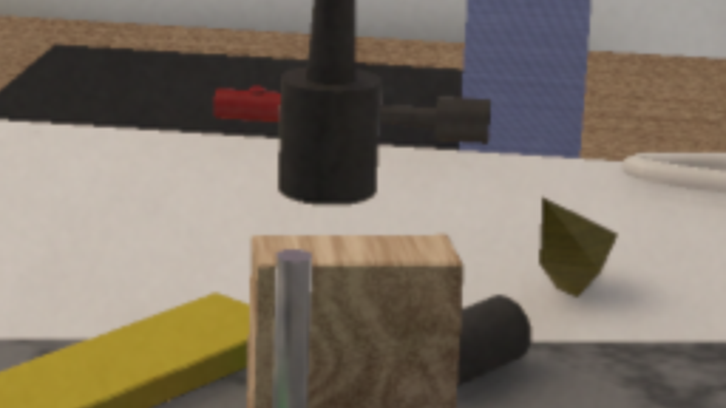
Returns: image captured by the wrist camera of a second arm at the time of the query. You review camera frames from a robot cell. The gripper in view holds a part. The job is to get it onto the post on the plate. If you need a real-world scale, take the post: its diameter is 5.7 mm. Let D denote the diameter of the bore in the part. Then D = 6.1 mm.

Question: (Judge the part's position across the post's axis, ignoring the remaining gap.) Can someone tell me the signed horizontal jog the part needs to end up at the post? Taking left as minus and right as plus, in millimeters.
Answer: -5 mm
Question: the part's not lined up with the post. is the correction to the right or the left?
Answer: to the left
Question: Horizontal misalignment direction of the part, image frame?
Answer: right
